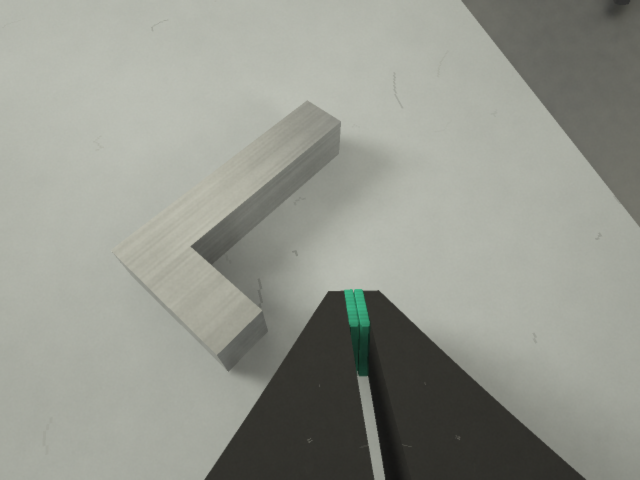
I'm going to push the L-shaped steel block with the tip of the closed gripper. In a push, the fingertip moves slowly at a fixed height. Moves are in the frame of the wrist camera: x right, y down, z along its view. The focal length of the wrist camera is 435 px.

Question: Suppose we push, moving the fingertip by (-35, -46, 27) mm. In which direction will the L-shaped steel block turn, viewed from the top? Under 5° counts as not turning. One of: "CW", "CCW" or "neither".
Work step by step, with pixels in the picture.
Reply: The push goes from (352, 312) to (237, 158).
In the picture, it goes mostly up.
The center of mass is at (233, 221). Projected to the push's height, it's at (232, 217).
The push's line passes right of the center of mass.
Pushing up, right of the center of mass, turns it counterclockwise.
Answer: CCW

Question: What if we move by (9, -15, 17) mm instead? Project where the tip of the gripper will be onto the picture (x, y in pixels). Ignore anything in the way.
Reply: (377, 253)

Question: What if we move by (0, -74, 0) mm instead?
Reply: (352, 29)
